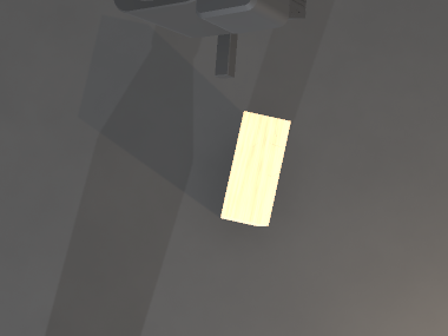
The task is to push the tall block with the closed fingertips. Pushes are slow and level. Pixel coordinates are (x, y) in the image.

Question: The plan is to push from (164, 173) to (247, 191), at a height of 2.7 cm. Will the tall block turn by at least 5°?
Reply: Yes
